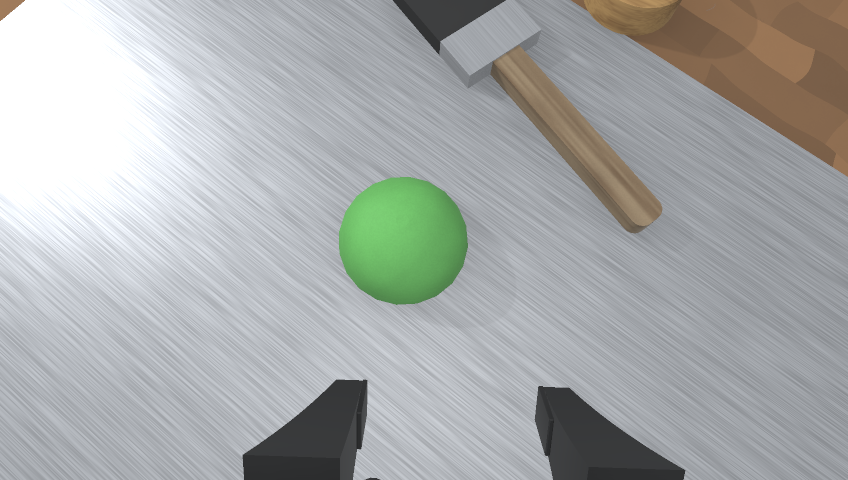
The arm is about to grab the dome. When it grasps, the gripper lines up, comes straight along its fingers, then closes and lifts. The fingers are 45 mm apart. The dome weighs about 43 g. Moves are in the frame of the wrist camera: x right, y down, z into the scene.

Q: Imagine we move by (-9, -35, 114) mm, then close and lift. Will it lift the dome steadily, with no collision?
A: No.

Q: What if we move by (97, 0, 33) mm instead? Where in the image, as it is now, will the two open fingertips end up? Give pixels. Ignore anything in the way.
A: (680, 369) and (820, 375)

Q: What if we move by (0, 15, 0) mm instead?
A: (367, 451) and (536, 457)

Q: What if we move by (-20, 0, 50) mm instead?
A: (323, 359) and (451, 364)

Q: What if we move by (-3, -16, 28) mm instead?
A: (367, 322) and (510, 327)

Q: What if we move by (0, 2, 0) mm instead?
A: (367, 402) and (536, 408)

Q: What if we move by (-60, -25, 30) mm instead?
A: (186, 291) and (329, 296)

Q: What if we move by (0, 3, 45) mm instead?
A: (379, 372) and (511, 377)

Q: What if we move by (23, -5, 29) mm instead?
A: (448, 357) and (591, 362)
